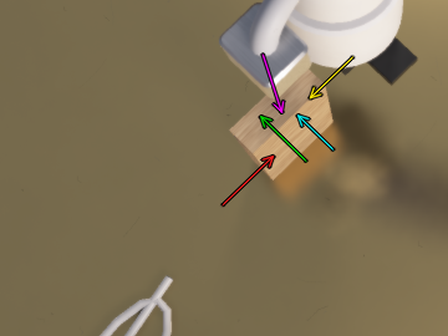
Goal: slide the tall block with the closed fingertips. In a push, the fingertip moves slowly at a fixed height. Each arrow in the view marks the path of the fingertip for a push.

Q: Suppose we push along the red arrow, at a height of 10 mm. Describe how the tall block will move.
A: It slides along with almost no turn.
